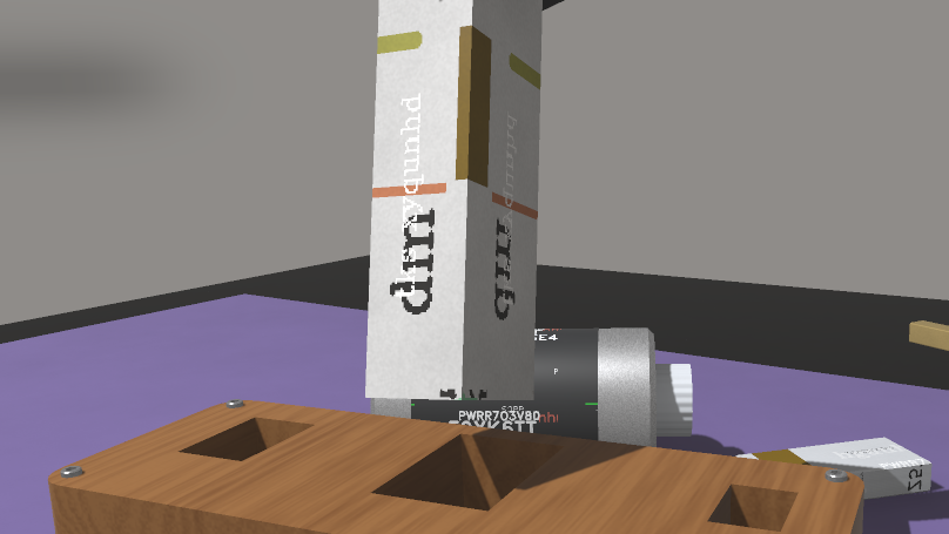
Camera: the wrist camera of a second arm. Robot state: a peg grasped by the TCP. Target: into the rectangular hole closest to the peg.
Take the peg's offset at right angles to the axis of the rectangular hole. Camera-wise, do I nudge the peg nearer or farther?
nearer
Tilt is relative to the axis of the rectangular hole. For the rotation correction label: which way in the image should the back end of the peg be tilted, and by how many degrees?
Left, 4°
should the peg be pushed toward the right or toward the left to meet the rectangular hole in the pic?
toward the right
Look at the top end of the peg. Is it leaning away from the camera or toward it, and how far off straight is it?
Away from the camera, 16 degrees
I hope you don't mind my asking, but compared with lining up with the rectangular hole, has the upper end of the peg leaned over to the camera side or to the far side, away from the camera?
Far side
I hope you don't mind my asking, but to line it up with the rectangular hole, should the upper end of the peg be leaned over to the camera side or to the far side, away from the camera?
Camera side
